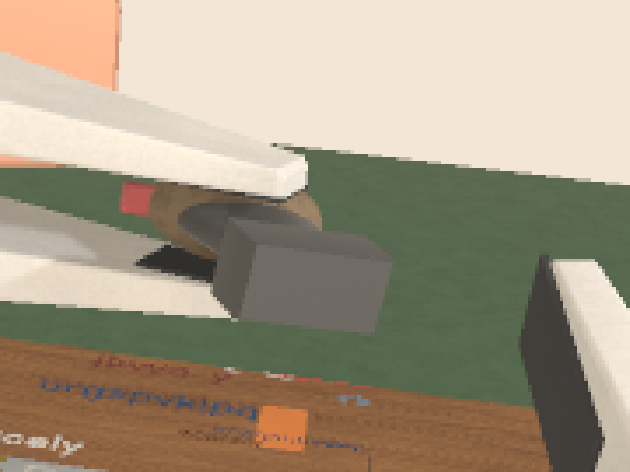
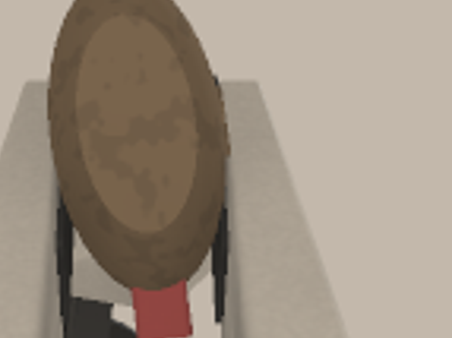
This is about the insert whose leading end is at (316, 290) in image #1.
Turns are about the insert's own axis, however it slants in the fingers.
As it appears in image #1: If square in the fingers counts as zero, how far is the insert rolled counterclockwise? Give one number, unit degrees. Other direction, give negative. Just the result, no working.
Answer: -8
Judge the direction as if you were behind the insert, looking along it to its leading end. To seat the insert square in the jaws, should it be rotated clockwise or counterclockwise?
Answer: clockwise
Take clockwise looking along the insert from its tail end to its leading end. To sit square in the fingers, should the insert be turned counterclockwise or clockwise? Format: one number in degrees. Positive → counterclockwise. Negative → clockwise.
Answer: -8
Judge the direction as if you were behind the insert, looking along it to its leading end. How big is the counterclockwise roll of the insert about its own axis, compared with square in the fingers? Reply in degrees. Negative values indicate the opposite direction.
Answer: 8
